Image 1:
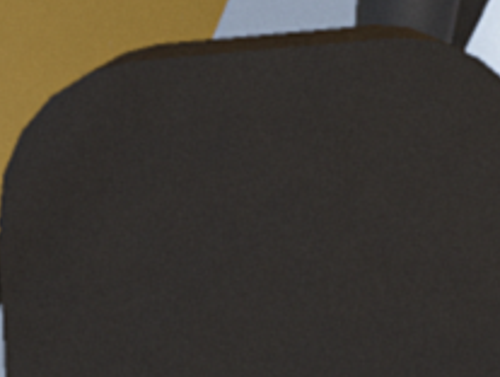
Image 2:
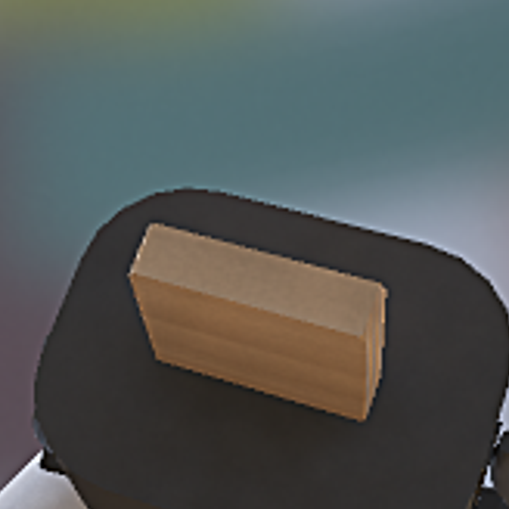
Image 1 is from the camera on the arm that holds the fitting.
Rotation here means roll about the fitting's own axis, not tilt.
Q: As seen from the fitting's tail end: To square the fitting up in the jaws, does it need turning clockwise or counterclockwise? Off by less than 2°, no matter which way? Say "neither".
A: Clockwise

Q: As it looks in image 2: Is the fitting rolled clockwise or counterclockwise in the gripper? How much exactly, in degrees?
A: 5° clockwise

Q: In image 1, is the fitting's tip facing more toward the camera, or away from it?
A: Away
